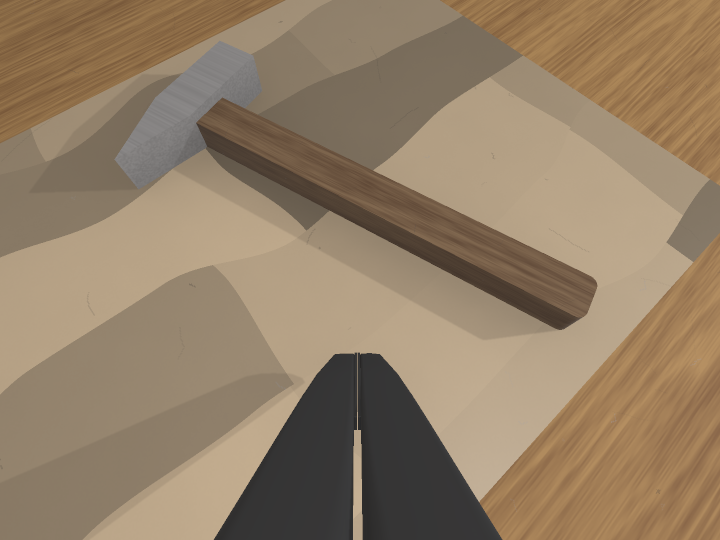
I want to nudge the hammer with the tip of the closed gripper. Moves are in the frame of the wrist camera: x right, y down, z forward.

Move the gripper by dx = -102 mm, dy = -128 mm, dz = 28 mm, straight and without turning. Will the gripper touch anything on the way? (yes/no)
no

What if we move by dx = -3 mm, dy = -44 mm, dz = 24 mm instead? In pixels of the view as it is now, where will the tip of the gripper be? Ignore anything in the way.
(349, 241)

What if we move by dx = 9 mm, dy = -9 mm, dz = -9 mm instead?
(384, 336)
